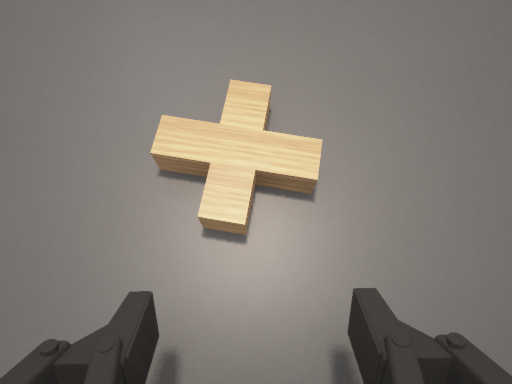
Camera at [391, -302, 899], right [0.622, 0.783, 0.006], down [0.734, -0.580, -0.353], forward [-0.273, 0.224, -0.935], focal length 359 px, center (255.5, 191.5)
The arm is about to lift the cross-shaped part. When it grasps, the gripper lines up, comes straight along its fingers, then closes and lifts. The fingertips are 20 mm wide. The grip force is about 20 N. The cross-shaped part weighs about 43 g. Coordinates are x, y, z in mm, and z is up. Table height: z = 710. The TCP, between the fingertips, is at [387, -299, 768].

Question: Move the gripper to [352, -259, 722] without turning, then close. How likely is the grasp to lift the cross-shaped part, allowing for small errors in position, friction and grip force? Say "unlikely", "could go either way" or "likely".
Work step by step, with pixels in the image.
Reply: Open fingertips: [207, 211] and [337, 209]
Their height above the table: 12 mm
Way in: a finger hits the cross-shaped part at [204, 217].
Answer: unlikely

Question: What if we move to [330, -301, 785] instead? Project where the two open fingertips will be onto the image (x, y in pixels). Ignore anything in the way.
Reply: [48, 180] and [243, 178]

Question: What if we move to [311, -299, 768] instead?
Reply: [52, 157] and [219, 155]
